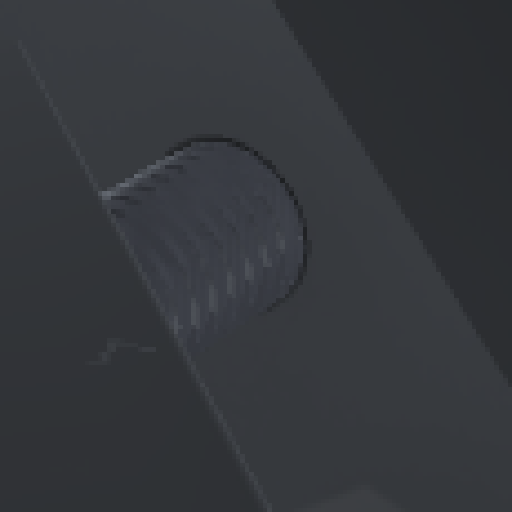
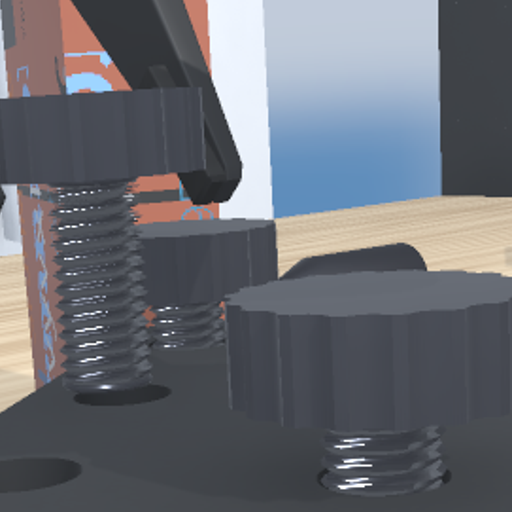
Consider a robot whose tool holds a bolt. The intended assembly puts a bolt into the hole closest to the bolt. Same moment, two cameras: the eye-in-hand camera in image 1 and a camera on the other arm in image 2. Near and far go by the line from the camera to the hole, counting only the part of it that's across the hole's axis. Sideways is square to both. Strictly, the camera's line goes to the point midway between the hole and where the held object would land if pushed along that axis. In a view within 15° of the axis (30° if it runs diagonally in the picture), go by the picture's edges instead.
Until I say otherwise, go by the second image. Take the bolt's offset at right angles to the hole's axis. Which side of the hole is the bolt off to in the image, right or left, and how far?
Left, 1.4 mm
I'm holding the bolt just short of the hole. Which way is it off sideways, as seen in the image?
Left.
